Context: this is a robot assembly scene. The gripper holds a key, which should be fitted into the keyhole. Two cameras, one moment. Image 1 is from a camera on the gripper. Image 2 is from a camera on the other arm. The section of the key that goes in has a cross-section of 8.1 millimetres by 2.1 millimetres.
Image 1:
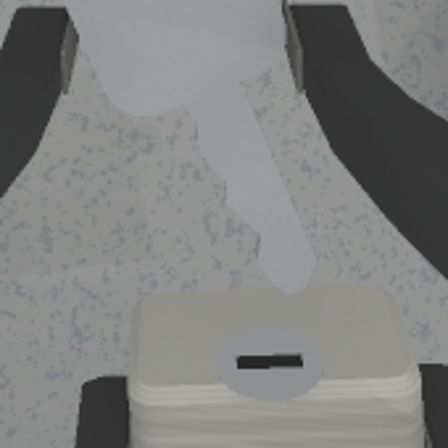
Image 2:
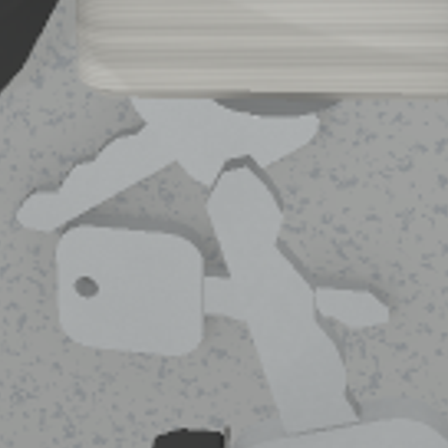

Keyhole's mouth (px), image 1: [269, 361]
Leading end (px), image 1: [294, 286]
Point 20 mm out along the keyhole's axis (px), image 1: [258, 222]
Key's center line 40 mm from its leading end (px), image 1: [176, 15]
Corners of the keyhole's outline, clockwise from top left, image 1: [236, 356], [301, 353], [303, 367], [237, 369]
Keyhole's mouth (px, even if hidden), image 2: [276, 81]
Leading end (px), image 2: [236, 163]
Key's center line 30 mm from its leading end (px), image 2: [326, 423]
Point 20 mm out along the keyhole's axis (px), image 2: [277, 270]
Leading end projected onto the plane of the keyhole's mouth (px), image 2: [235, 72]
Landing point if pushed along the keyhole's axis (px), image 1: [299, 351]

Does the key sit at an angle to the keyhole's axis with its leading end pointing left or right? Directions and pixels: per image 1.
Right

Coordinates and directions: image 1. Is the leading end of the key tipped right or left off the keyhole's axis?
Right

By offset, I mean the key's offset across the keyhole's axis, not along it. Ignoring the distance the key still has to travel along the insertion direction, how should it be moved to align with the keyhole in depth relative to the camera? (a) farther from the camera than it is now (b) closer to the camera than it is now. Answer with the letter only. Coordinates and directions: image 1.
b

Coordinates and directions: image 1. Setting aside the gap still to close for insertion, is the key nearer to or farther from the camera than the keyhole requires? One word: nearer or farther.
farther
